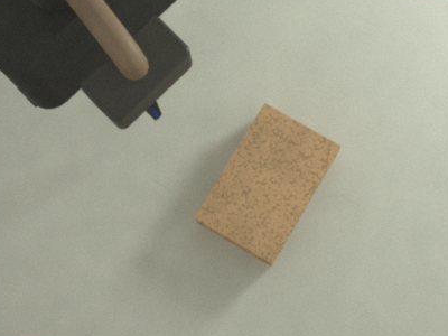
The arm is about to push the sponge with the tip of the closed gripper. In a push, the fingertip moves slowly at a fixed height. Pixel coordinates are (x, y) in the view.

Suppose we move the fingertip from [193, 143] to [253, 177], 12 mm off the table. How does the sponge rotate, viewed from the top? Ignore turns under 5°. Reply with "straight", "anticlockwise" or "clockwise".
straight

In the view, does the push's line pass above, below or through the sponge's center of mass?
Through it

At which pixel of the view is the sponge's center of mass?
[268, 185]

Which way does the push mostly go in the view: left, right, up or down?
right
